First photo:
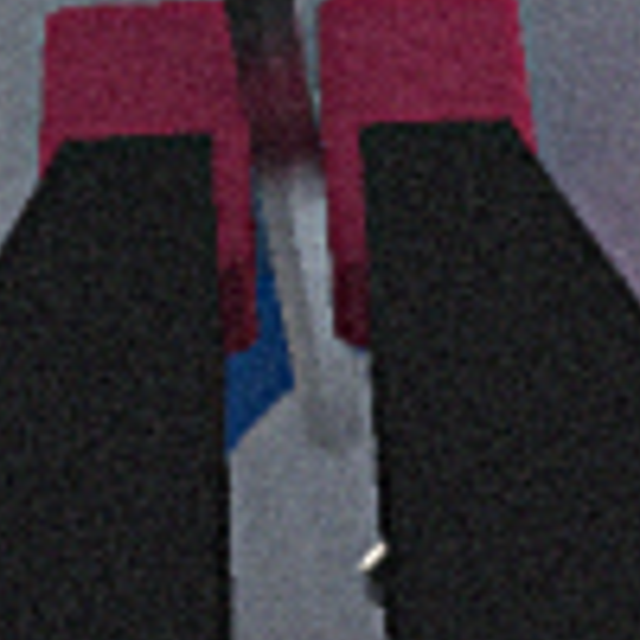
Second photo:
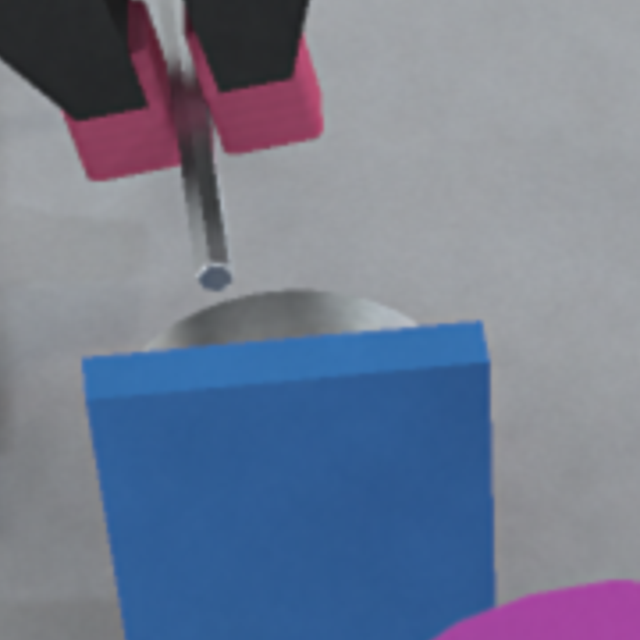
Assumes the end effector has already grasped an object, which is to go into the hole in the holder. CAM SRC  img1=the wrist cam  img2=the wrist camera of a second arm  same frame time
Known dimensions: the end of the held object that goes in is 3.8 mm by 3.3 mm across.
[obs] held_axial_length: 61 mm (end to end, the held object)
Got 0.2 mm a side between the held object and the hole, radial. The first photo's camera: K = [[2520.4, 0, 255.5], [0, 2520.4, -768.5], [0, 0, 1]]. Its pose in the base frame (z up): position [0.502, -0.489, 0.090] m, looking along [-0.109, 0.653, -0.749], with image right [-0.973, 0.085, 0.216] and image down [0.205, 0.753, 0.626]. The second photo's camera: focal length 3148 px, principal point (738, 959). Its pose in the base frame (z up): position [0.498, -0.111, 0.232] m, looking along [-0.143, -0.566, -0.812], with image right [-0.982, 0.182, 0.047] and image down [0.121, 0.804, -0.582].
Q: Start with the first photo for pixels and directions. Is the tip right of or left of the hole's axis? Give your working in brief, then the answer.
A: Tip at (335, 427), hole at (396, 576)
Gap along the axis ≈ 22.7 mm
Pushed straight in, it lands at (358, 583)
Its miss has a component of 38.7 px left
Scale that way ≈ 15.6 px/mm
Offset = 38.7 / 15.6 = 2.5 mm
Answer: Left
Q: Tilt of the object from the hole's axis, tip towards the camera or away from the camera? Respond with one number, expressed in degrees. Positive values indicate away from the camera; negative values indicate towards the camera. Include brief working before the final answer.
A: Tip at (335, 427)
30 mm back along its center line: (286, 143)
If it were straight, that would be at (296, 163)
The difference has a component of 22.1 px away from the camera
At about 18.35 px/mm, that's 22.1 / 18.35 = 1.2 mm
Its tail end leans asin(1.2 / 30) = 2° that way, so its tip points towards the camera
Answer: -2
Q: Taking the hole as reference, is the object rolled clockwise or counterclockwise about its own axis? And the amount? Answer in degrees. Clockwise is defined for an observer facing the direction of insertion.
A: 12 degrees clockwise
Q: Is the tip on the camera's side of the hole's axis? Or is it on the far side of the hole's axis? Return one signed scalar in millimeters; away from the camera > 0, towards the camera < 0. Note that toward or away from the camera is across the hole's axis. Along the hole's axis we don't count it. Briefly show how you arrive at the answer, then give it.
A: The first photo: tip at (335, 427), hole at (396, 576)
The second photo: tip at (215, 278), hole at (264, 444)
Let g be the gap along the axis, d the offset away from the first photo's camera, and s the offset to the right in the first photo
s ≈ -2.5 mm
In the first photo it looks 8.0 mm out along the axis: 0.36 g + 0.93 d + 0.02 s = 8.0
In the second photo it looks 15.9 mm out along the axis: 0.71 g - 0.7 d + 0.07 s = 15.9
Solving: g = 22.6 mm, d = -0.1 mm
Answer: -0.1
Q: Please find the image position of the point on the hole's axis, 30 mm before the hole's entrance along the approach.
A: (370, 361)
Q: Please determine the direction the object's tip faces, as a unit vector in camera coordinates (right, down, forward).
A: [0.10, 0.78, 0.62]
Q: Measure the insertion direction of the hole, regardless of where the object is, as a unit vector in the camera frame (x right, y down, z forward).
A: [0.09, 0.75, 0.65]
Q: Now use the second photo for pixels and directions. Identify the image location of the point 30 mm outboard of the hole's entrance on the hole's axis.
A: (234, 222)
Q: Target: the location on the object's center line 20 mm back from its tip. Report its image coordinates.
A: (196, 147)
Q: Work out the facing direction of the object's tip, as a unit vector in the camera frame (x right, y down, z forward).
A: [0.19, 0.78, -0.60]
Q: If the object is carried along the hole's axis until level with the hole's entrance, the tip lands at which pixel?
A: (237, 448)
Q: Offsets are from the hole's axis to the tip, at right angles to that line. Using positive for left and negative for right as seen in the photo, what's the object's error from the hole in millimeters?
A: +2.5 mm
